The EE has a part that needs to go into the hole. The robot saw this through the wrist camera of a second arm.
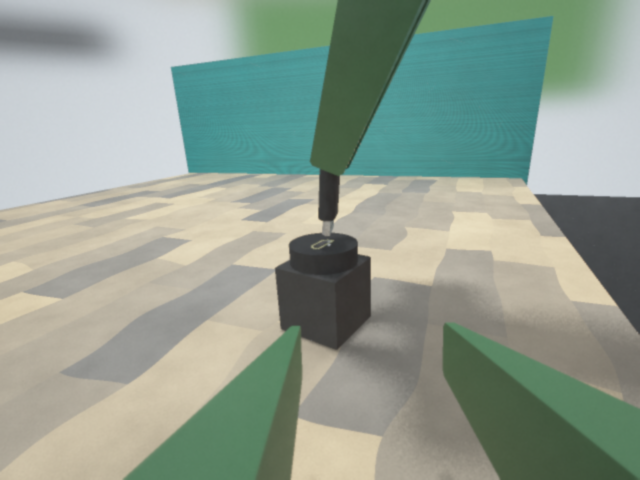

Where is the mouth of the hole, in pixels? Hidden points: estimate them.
(321, 244)

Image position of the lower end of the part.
(327, 231)

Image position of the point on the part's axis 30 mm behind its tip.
(329, 177)

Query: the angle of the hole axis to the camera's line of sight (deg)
71°

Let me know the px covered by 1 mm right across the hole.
1.8

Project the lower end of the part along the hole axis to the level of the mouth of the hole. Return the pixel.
(328, 245)

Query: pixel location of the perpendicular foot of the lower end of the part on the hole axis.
(320, 230)

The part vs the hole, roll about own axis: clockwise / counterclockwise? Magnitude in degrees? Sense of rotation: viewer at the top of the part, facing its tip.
counterclockwise, 23°

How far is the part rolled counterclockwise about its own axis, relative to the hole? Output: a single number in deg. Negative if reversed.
23

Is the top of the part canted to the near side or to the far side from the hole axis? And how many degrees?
near side, 4°

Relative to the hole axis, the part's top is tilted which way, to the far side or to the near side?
near side

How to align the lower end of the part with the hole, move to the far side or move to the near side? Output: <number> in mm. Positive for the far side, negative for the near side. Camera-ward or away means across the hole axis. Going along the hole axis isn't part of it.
2

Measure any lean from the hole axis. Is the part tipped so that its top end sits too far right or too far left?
right

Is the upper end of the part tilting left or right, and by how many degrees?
Right, 4 degrees

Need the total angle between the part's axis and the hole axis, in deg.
6°
